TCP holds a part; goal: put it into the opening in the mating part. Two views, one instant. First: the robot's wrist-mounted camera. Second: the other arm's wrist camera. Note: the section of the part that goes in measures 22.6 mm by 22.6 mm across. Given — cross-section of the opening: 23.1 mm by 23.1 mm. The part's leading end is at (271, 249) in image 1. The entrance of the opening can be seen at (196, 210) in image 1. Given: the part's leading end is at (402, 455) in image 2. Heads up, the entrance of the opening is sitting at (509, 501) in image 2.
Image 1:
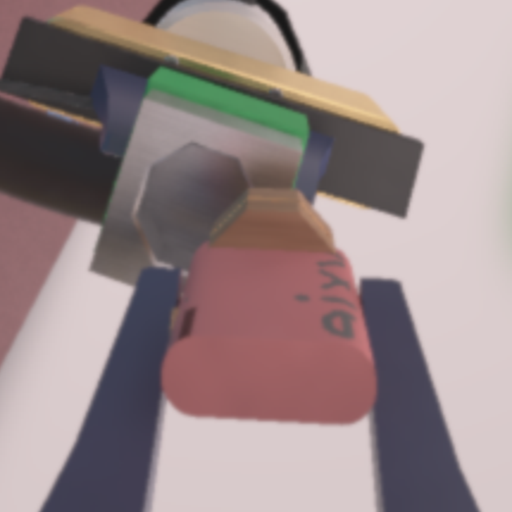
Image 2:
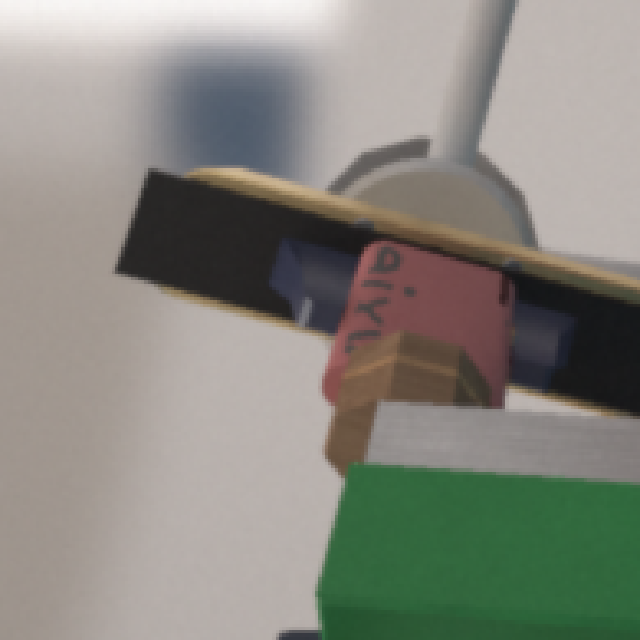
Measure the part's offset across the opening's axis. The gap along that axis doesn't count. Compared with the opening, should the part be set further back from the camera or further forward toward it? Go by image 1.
Further forward
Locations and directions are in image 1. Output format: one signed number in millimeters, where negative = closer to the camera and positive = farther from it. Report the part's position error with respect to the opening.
2.1
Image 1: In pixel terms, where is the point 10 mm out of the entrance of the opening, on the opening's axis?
(190, 231)
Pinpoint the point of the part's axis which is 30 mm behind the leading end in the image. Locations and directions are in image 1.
(269, 342)
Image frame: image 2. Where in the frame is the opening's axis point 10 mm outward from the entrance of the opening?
(513, 440)
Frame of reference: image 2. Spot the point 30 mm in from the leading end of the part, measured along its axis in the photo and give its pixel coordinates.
(431, 310)
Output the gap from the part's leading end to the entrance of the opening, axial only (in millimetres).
5.9 mm
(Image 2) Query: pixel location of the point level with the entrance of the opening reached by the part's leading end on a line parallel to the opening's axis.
(394, 492)
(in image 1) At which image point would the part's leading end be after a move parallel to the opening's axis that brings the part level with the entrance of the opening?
(272, 236)
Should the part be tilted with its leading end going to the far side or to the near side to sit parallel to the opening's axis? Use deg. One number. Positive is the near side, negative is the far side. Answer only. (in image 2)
-1
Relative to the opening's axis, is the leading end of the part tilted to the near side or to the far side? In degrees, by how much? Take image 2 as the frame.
Near side, 1°
